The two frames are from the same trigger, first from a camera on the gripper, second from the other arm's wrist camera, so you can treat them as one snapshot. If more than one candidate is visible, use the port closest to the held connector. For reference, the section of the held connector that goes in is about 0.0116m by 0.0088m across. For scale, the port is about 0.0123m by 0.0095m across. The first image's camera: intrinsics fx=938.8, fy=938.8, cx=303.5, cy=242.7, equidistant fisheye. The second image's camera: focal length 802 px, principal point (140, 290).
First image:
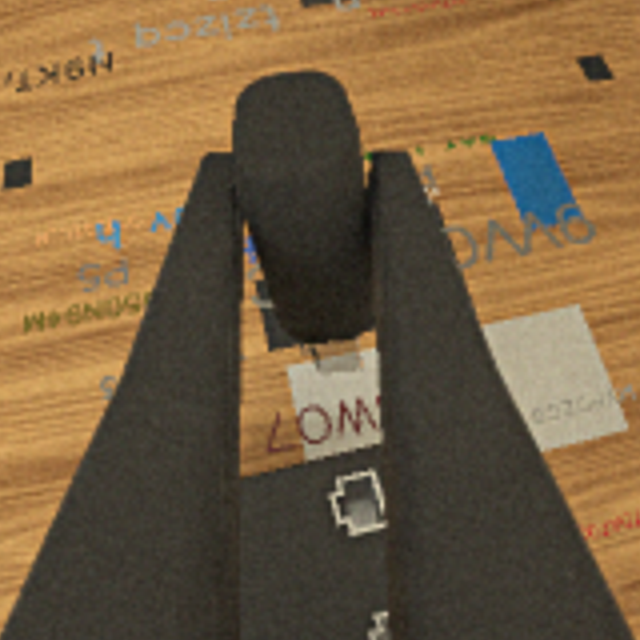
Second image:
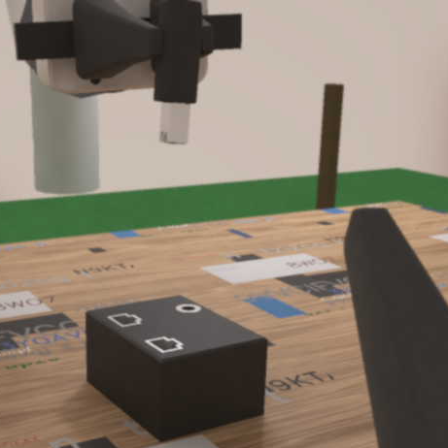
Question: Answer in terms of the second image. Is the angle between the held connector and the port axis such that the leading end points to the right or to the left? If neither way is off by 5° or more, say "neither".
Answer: neither
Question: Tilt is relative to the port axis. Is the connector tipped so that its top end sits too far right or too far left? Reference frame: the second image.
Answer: right
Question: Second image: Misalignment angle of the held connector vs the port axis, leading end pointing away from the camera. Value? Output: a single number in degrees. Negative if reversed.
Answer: -4
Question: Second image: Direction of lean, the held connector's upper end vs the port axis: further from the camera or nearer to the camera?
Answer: Further
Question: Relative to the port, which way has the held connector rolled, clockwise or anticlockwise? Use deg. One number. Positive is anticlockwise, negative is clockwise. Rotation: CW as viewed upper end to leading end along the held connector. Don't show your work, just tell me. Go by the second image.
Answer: -13
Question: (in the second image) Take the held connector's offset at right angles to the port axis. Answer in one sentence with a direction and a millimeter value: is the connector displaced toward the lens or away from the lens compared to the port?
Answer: It is displaced 4.3 mm away from the lens.
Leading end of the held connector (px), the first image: (338, 339)
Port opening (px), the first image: (362, 502)
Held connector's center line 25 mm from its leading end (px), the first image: (318, 250)
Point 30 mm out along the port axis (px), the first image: (362, 450)
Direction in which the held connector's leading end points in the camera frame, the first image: [0.13, 0.55, 0.82]
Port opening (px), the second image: (163, 344)
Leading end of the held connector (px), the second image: (171, 142)
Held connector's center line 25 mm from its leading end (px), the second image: (176, 75)
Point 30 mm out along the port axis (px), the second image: (164, 273)
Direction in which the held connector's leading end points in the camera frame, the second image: [-0.06, 0.97, 0.24]
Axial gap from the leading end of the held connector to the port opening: 80.7 mm
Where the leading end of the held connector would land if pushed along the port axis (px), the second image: (168, 340)
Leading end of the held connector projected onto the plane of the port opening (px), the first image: (348, 516)
